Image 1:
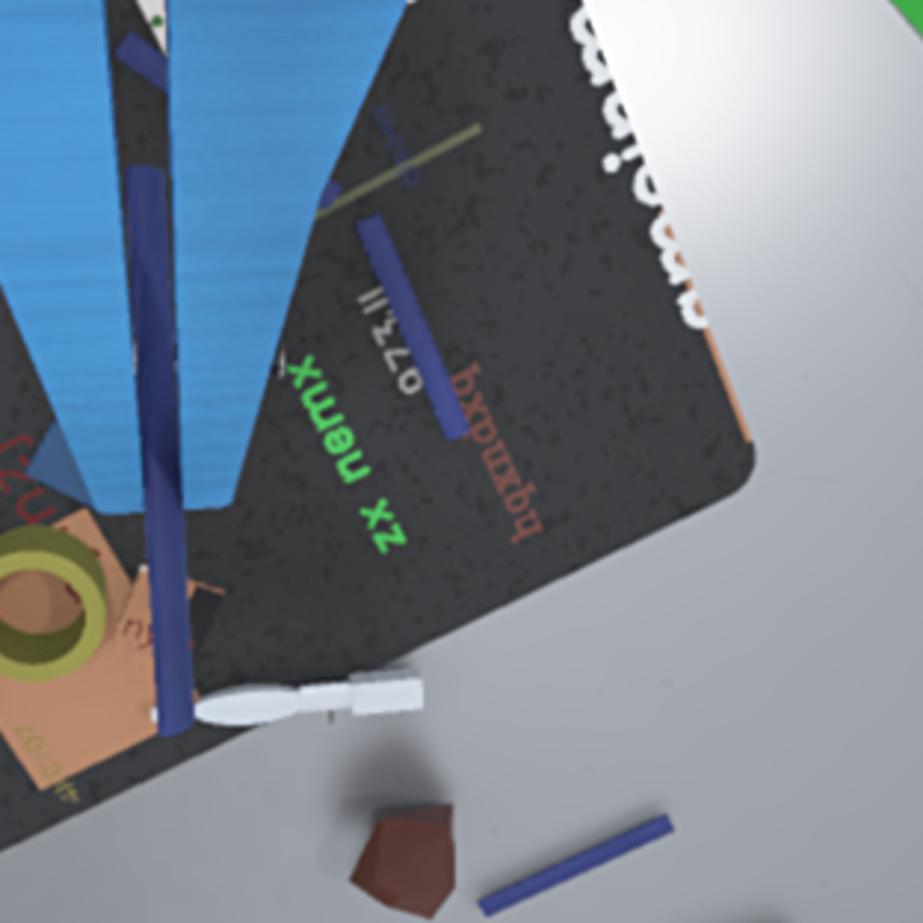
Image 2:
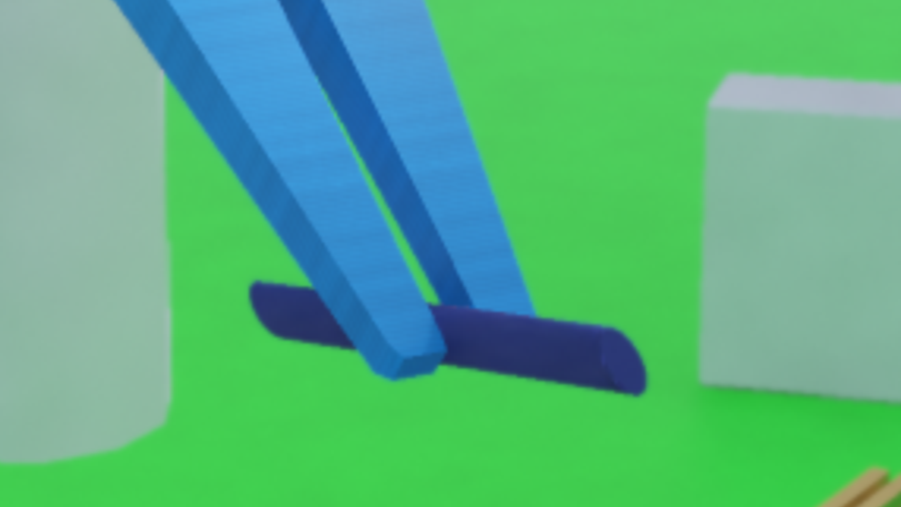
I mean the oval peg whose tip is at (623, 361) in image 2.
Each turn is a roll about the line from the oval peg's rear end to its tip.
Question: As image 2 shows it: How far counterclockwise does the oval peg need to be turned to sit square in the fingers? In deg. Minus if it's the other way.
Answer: -28.6
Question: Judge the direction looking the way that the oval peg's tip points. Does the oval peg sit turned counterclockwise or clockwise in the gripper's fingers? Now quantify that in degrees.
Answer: clockwise, 28.6 degrees
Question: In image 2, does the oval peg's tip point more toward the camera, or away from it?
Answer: toward
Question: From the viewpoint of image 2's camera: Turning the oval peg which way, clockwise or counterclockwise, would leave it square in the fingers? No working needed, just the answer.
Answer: clockwise
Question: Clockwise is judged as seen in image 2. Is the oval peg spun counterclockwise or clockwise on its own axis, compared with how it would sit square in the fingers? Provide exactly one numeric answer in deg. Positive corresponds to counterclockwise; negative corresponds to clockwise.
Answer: 28.6
